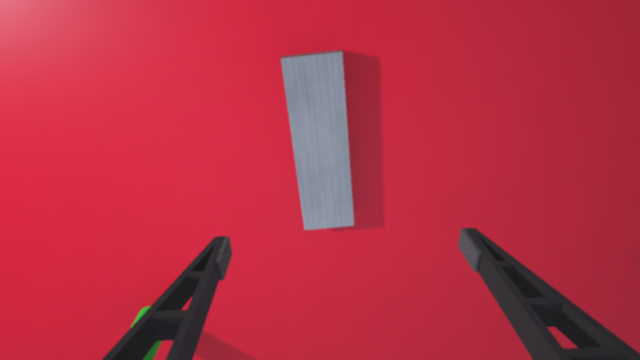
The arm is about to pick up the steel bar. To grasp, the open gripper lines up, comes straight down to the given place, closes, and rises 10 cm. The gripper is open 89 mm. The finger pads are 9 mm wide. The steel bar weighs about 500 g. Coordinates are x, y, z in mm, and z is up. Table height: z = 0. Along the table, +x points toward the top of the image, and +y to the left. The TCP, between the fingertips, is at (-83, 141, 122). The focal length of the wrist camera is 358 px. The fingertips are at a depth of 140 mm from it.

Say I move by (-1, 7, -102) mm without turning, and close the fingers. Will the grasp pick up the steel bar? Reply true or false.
false
